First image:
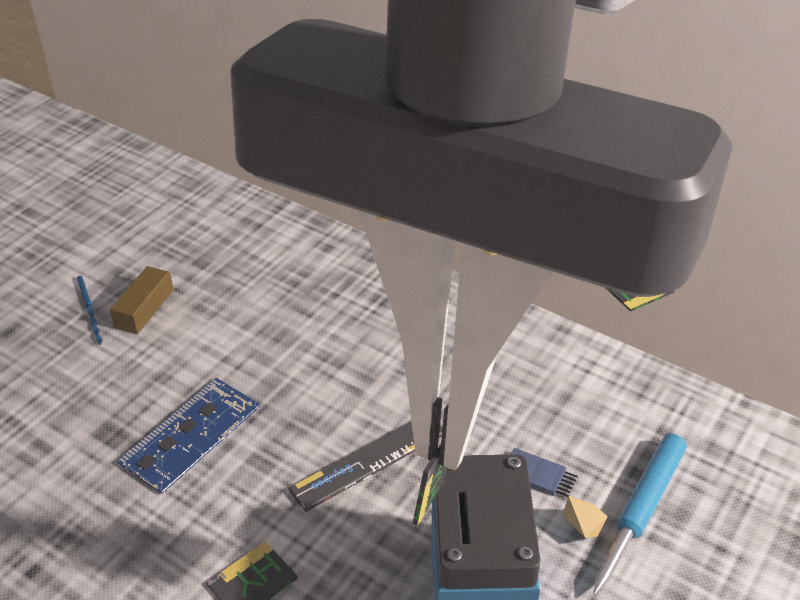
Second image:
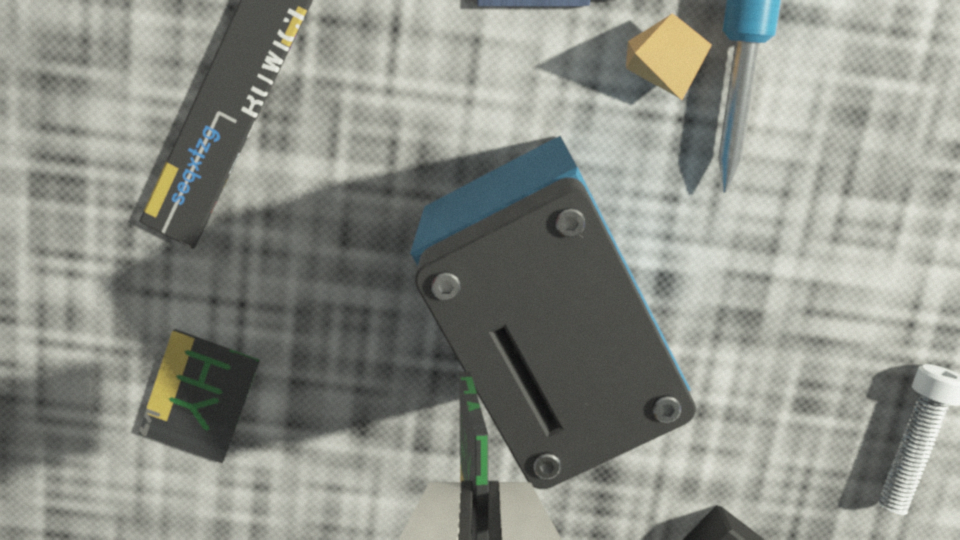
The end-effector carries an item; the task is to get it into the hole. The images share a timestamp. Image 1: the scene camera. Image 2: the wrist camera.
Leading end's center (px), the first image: x=428, y=502
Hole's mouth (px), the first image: x=463, y=516
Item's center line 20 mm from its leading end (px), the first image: x=435, y=470
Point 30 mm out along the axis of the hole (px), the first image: x=466, y=468
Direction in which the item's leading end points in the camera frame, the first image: [-0.11, 0.73, 0.67]
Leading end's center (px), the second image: x=464, y=431
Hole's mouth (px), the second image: x=526, y=381
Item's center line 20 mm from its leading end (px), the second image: x=474, y=474
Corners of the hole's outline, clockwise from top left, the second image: x=493, y=333, x=503, y=327, x=559, y=428, x=549, y=433
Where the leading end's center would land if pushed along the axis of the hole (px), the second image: x=466, y=411
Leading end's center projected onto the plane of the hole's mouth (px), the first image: x=428, y=517
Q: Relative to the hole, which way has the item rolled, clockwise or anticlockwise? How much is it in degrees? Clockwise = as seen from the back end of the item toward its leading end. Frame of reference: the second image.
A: 27.9° clockwise
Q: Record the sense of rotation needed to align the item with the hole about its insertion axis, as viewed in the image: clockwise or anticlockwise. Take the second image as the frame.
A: anticlockwise
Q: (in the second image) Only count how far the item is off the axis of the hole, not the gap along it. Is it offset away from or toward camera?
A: Away
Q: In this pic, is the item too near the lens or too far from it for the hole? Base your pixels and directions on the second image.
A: Too far
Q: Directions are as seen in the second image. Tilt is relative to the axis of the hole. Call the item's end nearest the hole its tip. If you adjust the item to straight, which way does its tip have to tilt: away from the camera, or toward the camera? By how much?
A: Toward the camera, 3.1 degrees
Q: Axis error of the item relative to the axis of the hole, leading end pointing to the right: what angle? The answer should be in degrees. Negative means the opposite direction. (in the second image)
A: -6.3
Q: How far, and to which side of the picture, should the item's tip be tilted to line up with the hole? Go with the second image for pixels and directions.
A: 6.3° to the right
